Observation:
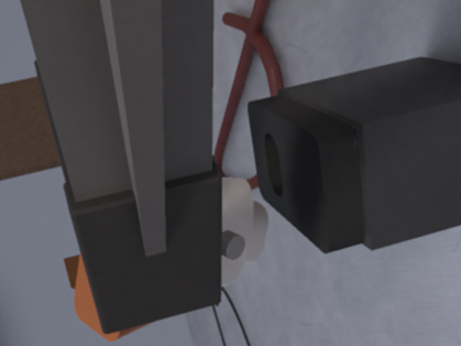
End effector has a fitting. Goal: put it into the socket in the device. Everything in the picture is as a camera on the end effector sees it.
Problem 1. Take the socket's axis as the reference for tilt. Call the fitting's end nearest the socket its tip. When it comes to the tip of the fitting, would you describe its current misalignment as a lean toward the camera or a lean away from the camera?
Away
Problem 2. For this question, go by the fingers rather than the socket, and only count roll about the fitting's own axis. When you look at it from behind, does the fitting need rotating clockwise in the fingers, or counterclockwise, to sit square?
clockwise
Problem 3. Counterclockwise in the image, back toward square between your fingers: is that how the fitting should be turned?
No
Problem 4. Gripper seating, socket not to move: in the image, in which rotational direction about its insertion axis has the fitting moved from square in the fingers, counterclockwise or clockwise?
Counterclockwise
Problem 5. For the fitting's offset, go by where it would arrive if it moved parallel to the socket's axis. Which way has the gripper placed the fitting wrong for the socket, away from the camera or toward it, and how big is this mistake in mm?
Toward the camera, 4.3 mm.
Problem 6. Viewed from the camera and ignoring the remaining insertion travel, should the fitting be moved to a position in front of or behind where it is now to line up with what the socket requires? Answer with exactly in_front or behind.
behind
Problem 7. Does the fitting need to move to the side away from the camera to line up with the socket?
Yes
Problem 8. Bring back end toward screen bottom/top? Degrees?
Toward screen bottom, 10°
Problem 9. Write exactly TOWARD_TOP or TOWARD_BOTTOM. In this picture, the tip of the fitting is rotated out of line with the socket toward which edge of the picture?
TOWARD_BOTTOM
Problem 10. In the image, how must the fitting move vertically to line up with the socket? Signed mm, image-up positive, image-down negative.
+14.4 mm
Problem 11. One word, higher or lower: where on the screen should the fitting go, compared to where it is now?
higher
